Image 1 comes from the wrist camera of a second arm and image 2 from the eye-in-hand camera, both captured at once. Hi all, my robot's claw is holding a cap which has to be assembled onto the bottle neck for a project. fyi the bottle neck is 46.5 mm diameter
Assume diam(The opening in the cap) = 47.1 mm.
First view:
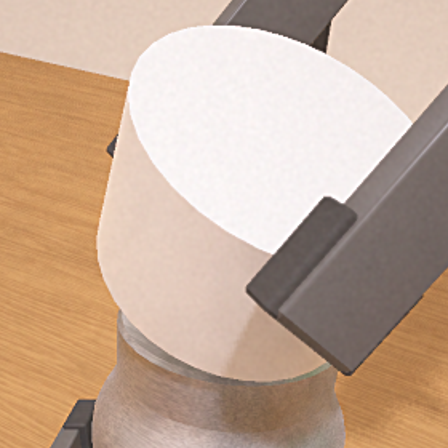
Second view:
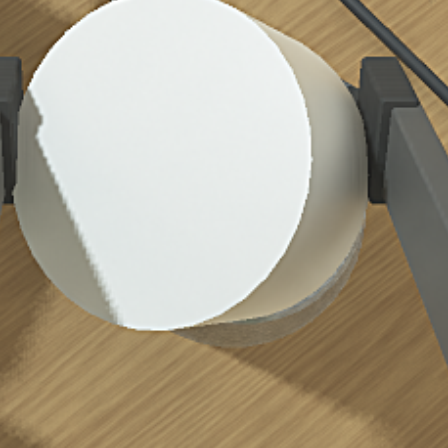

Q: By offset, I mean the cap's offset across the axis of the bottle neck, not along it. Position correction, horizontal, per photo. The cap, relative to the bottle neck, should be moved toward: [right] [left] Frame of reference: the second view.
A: Right
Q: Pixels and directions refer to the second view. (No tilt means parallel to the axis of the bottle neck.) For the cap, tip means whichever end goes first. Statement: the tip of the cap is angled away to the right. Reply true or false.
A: true
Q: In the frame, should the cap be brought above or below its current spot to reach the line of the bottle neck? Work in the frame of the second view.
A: Below
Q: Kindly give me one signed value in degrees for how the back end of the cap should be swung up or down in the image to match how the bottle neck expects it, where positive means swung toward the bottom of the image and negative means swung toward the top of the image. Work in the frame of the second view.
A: -2°
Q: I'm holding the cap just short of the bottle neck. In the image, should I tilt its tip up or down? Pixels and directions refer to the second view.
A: Down
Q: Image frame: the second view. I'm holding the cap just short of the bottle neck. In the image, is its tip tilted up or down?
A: Up
